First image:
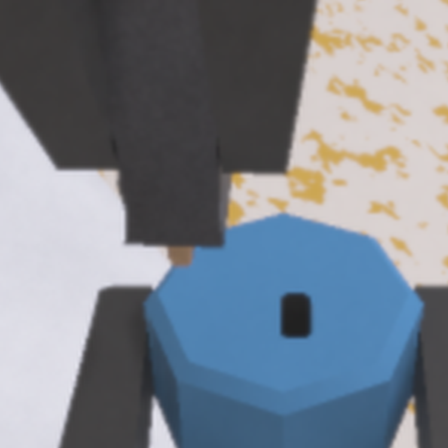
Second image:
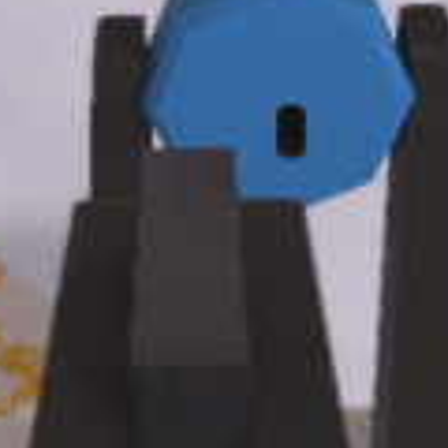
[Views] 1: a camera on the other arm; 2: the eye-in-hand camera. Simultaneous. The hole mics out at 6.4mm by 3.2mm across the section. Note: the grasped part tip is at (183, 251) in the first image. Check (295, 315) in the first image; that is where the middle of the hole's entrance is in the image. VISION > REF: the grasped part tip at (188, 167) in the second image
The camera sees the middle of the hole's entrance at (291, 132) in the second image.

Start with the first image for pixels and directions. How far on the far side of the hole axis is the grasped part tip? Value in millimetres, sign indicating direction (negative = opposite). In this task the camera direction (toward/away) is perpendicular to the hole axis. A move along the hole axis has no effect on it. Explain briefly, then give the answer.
The first image: tip at (183, 251), hole at (295, 315)
The second image: tip at (188, 167), hole at (291, 132)
Let g be the gap along the axis, d the offset away from the first image's camera, and s the offset to the right in the first image
s ≈ -10.9 mm
In the first image it looks 6.0 mm out along the axis: 0.7 g + 0.72 d + 0.05 s = 6.0
In the second image it looks 1.9 mm out along the axis: 0.46 g - 0.88 d + 0.07 s = 1.9
Solving: g = 8.1 mm, d = 1.2 mm
So: 1.2

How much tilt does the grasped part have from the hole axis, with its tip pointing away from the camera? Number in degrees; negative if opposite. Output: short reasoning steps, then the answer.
Tip at (183, 251)
20 mm back along its center line: (170, 81)
If it were straight, that would be at (170, 79)
The difference has a component of 1.7 px towards the camera
At about 6.5 px/mm, that's 1.7 / 6.5 = 0.3 mm
Its rear end leans asin(0.3 / 20) = 1° that way, so its tip points away from the camera
So: 1

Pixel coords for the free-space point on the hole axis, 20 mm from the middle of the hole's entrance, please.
(297, 159)

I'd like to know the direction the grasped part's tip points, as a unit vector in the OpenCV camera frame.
[0.00, 0.78, 0.63]

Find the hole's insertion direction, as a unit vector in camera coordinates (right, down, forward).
[0.00, 0.79, 0.62]

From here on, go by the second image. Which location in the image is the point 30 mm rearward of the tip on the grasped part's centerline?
(189, 351)

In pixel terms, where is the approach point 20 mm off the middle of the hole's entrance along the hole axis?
(306, 231)

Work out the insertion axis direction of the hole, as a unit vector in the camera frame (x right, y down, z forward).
[0.00, -0.39, 0.92]

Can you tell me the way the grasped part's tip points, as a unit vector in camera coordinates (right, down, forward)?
[0.00, -0.41, 0.91]

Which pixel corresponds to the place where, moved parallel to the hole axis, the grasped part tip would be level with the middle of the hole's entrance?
(188, 130)

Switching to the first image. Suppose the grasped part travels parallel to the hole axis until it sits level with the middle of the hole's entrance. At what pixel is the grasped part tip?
(188, 310)
